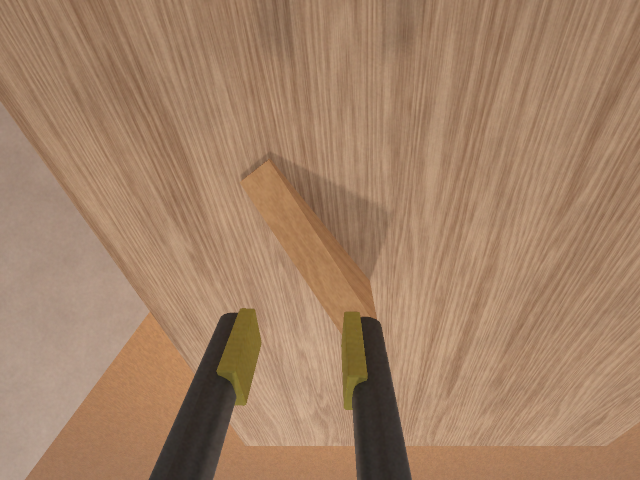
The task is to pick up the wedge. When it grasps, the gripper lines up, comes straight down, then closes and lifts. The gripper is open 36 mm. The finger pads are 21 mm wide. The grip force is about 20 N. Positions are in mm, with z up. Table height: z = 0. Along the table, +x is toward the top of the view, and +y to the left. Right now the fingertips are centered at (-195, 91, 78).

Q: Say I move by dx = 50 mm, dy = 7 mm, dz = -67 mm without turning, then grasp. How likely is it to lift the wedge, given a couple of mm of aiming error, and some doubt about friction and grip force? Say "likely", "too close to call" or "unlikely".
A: unlikely

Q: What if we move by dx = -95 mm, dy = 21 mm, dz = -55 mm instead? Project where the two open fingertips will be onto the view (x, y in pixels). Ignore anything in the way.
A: (264, 343) and (308, 345)

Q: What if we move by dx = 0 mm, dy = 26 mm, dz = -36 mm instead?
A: (227, 270) and (292, 272)

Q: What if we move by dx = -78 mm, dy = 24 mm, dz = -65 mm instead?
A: (261, 319) and (305, 320)

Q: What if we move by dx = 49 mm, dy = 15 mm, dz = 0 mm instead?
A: (193, 228) and (303, 231)
